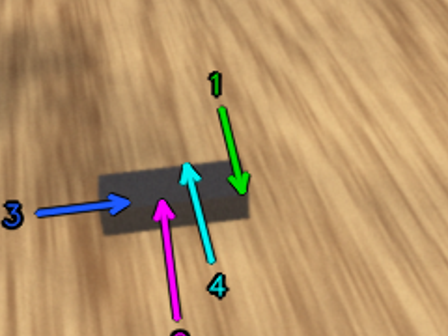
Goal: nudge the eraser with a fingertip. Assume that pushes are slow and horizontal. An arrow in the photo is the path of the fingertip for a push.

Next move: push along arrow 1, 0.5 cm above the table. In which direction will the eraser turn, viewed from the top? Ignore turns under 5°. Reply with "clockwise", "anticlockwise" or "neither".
clockwise
